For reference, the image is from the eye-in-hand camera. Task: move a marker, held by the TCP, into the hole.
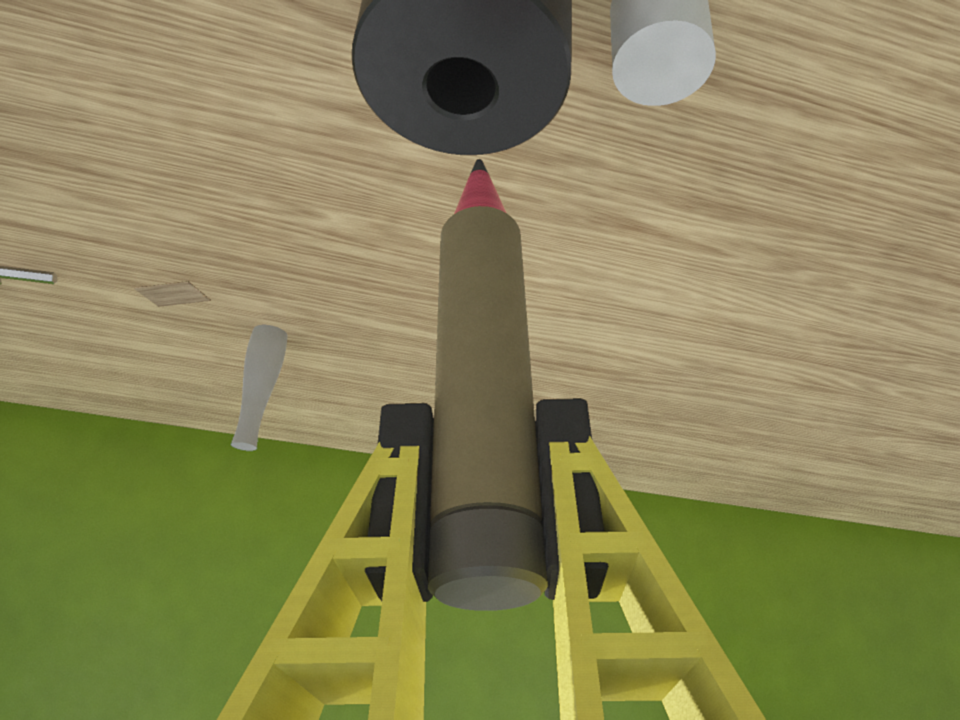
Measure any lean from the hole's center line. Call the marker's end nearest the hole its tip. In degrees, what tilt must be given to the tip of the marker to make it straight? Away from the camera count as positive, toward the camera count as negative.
-11°
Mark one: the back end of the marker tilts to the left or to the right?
right
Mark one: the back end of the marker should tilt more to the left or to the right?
left
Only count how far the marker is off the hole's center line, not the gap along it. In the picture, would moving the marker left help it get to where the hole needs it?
Yes
